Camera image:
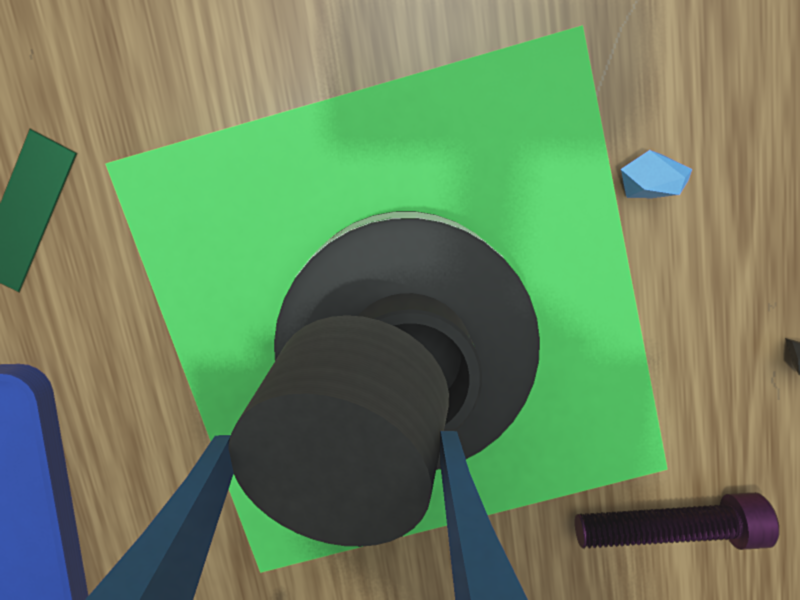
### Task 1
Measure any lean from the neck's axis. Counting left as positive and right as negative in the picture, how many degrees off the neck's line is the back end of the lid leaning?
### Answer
11°
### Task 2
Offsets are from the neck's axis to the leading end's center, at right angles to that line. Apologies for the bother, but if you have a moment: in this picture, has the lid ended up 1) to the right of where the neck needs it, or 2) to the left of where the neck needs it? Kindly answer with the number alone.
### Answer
2
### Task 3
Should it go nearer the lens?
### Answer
No
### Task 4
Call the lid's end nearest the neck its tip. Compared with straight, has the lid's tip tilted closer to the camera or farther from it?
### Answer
Closer to the camera.
